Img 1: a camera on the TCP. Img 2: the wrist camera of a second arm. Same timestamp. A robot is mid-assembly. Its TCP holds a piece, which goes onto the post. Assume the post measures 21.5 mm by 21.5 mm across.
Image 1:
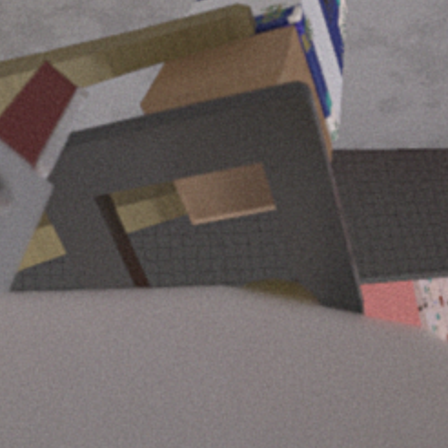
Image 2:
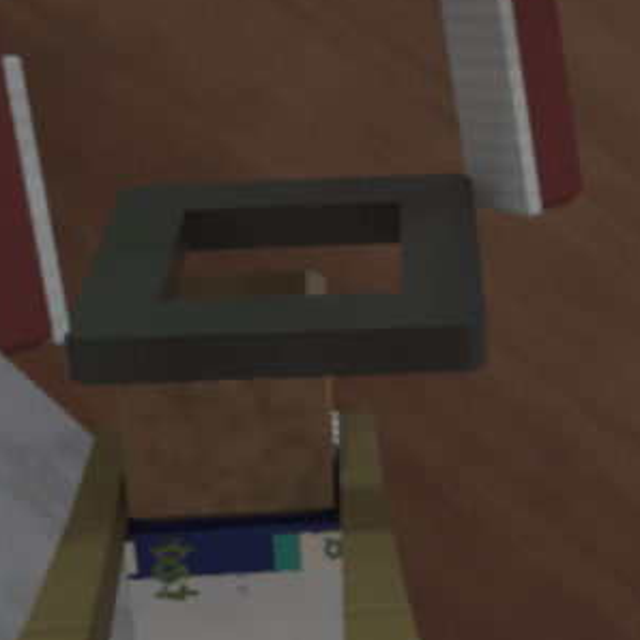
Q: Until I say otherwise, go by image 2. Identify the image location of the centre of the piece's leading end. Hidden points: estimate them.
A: [289, 291]
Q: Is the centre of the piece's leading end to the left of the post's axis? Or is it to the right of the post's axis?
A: right
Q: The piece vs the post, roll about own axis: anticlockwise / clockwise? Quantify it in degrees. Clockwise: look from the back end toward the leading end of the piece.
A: clockwise, 3°
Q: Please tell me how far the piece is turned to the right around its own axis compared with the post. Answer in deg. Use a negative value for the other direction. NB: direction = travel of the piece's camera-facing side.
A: -3
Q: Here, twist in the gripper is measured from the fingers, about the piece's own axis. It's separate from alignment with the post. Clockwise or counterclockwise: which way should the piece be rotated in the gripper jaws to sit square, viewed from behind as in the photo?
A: Counterclockwise
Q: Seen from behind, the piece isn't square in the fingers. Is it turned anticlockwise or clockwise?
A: clockwise
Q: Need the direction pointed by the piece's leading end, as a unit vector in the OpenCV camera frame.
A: [0.05, 0.94, 0.32]
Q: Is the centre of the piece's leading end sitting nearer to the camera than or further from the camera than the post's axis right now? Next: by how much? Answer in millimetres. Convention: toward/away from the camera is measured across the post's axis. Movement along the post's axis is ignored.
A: nearer, 6 mm
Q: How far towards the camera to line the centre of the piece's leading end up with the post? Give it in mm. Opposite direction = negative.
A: -6
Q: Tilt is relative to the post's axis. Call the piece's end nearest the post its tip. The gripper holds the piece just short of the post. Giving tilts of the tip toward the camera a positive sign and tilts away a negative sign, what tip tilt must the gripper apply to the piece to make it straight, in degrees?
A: -4°
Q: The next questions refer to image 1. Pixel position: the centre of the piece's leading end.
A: [206, 230]
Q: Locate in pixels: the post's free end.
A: [232, 159]
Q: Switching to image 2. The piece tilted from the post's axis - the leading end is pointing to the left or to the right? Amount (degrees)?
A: 0°
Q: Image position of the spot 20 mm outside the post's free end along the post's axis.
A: [208, 140]
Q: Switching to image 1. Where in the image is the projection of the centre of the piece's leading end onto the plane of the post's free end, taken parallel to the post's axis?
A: [212, 208]
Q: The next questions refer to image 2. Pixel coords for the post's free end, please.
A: [223, 312]
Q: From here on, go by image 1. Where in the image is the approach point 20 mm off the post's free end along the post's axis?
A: [205, 249]
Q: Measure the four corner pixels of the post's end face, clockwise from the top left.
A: [153, 120], [272, 91], [309, 198], [197, 219]
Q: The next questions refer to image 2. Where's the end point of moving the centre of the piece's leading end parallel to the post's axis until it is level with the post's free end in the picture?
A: [292, 336]
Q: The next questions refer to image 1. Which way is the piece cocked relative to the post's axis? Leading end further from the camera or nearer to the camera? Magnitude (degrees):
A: further, 2°
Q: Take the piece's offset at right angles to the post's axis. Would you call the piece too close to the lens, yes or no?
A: No
